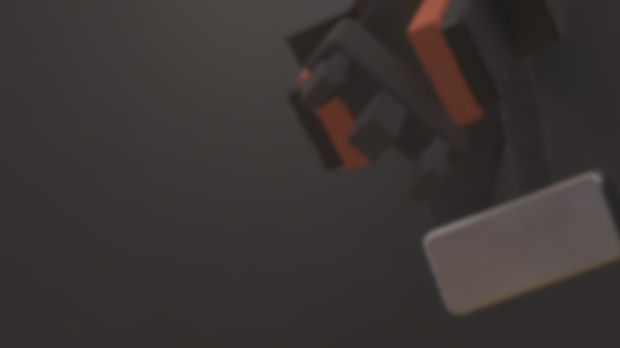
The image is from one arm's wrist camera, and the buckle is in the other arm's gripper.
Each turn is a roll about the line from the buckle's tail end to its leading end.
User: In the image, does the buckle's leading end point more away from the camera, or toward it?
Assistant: toward

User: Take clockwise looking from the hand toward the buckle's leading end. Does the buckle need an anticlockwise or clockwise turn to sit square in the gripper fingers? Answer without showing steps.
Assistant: anticlockwise

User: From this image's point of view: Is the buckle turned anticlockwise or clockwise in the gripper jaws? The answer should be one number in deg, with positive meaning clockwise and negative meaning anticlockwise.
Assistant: -24

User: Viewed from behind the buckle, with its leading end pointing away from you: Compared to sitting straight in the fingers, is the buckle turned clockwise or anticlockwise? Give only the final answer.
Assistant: clockwise

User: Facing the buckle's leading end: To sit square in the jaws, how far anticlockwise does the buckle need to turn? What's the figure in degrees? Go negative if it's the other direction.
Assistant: -24
